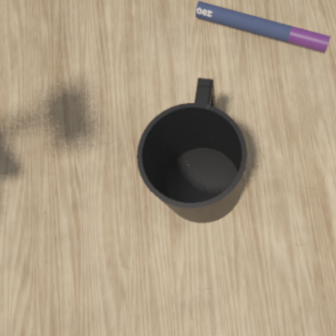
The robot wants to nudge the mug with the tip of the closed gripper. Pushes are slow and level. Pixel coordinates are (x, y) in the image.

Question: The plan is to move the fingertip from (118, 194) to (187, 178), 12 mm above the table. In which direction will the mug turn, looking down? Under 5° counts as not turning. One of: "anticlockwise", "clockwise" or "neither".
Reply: neither
